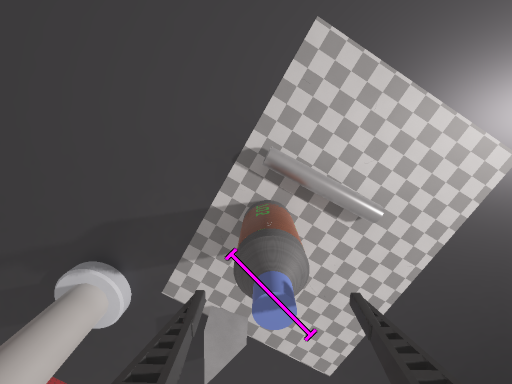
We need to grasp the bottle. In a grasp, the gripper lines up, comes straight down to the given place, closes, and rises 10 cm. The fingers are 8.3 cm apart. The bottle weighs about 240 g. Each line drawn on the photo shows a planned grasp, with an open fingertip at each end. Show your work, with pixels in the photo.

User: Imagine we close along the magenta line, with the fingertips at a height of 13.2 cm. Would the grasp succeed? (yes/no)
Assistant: Open fingertips: (231, 254) and (310, 334)
Way in: clear.
The fingers overlap it by 1.4 cm from their tips.
Width at the pads: 2.7 cm
Once gripped, the pads press on it head-on.
Weight: about 240 g
Center of mass: (269, 246), 0.1 cm horizontally from the middle of where it's gripped
The pads can hold that.
Answer: yes
